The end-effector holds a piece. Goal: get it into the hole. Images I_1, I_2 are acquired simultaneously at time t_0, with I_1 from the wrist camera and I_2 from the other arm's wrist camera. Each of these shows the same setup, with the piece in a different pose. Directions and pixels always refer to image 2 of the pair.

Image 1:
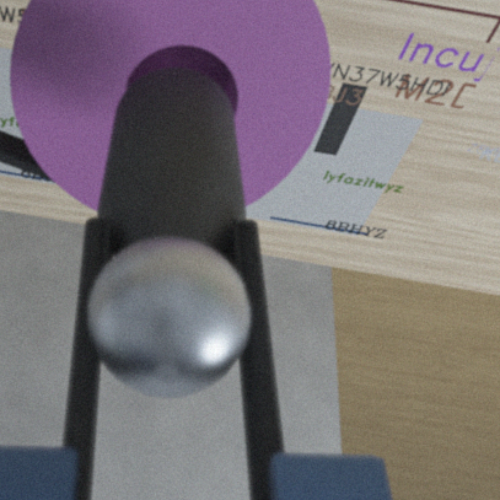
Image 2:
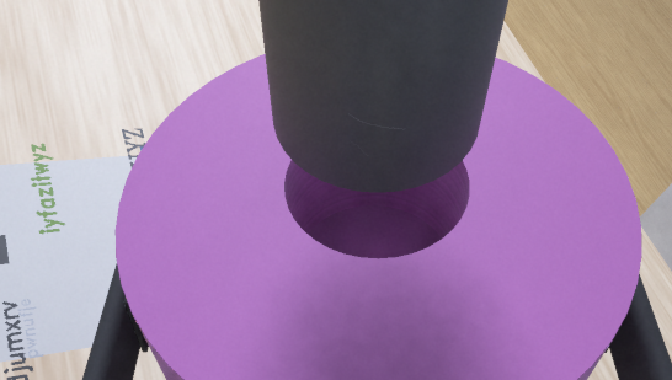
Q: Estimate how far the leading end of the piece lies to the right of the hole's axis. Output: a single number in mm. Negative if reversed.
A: -0.5

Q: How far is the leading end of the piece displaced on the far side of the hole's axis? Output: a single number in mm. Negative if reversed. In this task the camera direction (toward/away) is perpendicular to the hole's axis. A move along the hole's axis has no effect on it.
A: -2.5

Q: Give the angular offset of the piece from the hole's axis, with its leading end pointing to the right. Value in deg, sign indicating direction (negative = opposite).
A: -1
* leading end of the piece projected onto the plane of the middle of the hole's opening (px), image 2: (372, 195)
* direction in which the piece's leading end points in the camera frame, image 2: [0.03, 0.51, 0.86]

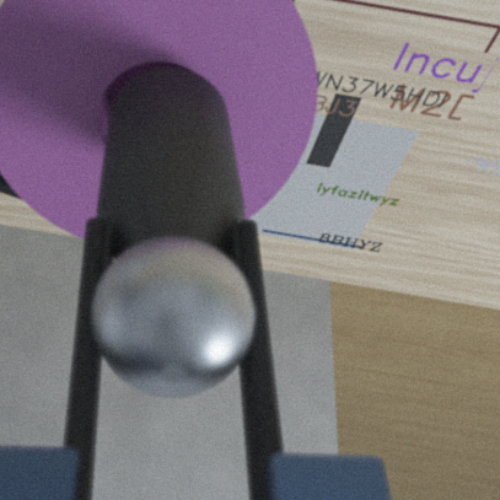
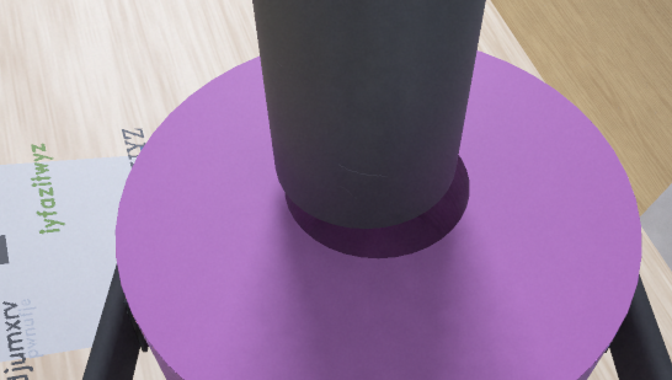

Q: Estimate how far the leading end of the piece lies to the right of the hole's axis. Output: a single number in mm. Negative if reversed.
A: -1.9

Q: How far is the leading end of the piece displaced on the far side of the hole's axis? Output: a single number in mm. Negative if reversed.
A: 1.6

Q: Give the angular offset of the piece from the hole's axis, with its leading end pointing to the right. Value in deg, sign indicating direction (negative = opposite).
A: 0
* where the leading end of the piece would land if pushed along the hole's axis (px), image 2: (364, 174)
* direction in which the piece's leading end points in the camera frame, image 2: [0.04, 0.53, 0.85]

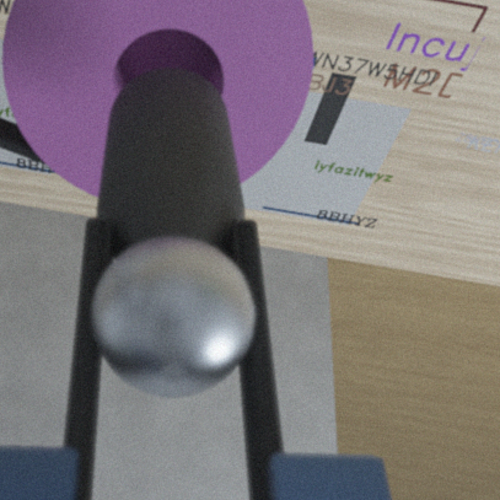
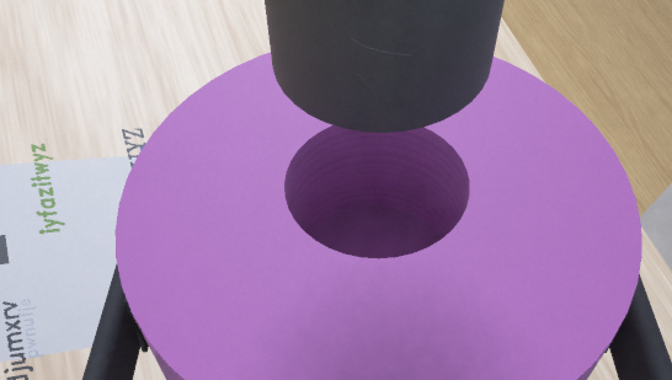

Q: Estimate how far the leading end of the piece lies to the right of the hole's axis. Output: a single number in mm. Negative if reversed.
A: -0.1

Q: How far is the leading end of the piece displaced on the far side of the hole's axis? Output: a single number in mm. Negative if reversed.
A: -0.2

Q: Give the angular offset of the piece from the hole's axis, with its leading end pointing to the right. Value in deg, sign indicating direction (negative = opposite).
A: 0
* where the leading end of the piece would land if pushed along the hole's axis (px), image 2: (375, 183)
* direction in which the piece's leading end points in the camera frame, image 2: [0.04, 0.53, 0.85]

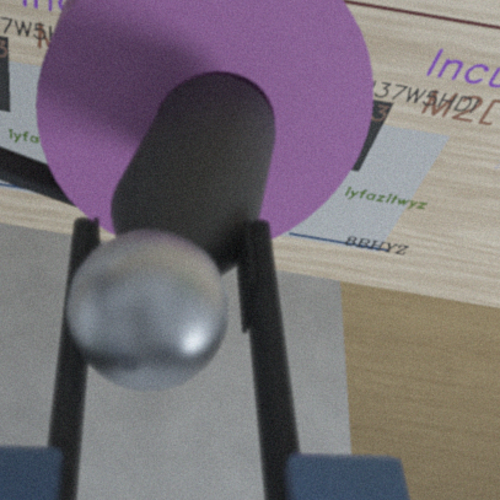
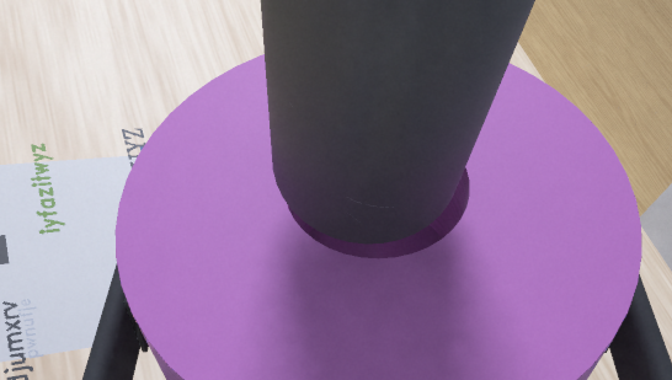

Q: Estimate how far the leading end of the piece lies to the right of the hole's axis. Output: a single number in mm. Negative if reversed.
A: -1.7

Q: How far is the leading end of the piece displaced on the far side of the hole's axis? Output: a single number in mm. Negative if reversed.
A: -1.4

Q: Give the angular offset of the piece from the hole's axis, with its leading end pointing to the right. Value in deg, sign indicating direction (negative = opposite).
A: -4
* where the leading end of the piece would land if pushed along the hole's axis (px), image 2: (365, 189)
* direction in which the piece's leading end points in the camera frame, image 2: [-0.03, 0.35, 0.94]

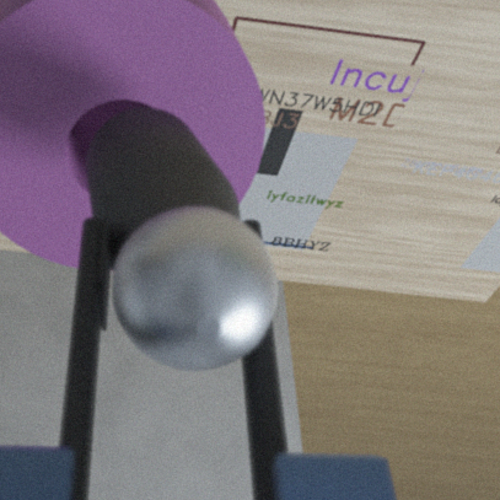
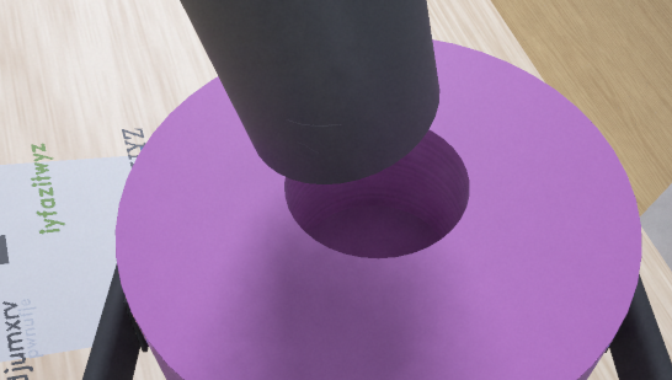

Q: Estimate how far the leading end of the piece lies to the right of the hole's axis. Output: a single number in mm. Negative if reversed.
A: -5.2

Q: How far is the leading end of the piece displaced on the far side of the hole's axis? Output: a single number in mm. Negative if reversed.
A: 2.5

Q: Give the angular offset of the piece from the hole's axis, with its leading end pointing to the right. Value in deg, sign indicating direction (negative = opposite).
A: 12
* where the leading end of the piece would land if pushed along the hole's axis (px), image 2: (343, 171)
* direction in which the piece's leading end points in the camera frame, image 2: [0.25, 0.47, 0.85]

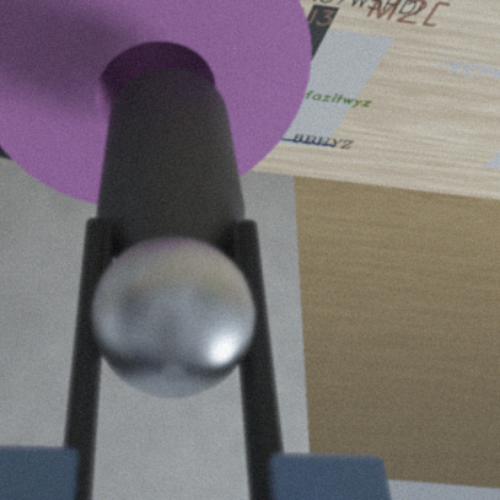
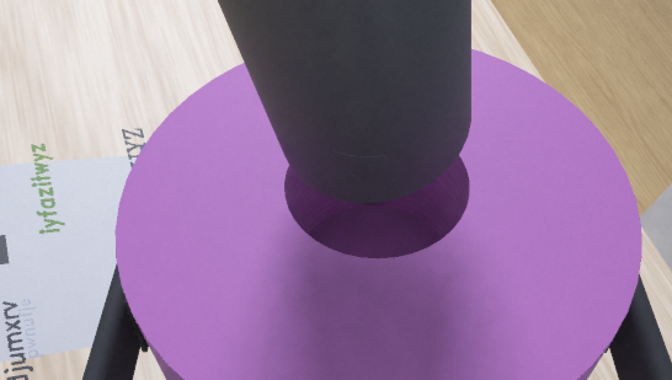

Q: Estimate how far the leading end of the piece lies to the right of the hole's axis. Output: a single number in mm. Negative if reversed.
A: -0.7

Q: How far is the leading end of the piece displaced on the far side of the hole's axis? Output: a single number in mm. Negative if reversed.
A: 2.0

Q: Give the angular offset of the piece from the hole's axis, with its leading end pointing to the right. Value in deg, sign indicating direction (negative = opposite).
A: 8
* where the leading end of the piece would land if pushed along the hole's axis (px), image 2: (372, 173)
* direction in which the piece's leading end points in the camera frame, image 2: [0.19, 0.38, 0.91]
